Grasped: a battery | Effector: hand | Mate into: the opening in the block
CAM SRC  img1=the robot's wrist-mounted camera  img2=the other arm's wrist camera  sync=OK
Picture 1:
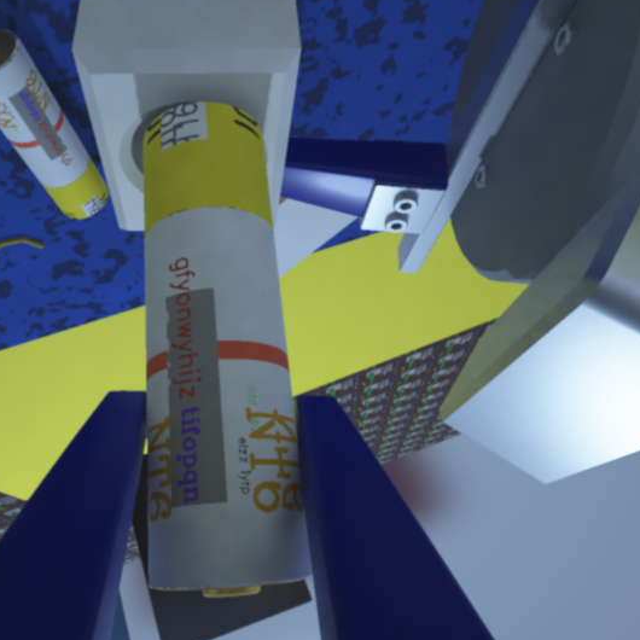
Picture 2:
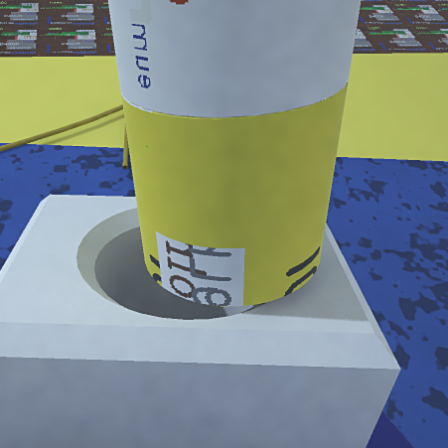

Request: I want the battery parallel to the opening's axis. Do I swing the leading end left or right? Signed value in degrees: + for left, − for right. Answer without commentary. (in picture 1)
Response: -3.3
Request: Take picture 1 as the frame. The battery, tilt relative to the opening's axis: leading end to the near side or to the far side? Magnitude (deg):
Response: near side, 5.2 degrees
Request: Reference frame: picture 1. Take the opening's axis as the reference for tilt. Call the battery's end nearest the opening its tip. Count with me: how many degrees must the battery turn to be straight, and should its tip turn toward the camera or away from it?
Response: 5.2 degrees, away from the camera.
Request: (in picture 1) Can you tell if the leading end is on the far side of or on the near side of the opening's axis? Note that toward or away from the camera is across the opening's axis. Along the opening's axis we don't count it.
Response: near side
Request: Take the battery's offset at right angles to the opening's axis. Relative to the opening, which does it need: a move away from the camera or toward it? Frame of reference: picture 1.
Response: away
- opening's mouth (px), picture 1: (193, 161)
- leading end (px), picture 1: (203, 144)
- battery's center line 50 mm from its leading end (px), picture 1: (221, 428)
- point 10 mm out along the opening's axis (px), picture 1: (193, 204)
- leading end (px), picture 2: (230, 251)
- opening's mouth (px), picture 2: (185, 250)
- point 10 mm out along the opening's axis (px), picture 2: (188, 175)
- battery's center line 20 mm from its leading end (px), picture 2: (231, 77)
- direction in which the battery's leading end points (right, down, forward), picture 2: [0.08, 0.77, 0.63]
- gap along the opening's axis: 1.2 mm
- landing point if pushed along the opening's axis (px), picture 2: (229, 259)
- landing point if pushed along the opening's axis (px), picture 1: (203, 139)
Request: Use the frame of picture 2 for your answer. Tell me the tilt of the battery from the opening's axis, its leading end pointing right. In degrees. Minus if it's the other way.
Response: 5.1
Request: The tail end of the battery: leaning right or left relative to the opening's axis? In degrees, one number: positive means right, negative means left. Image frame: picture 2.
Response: -5.1
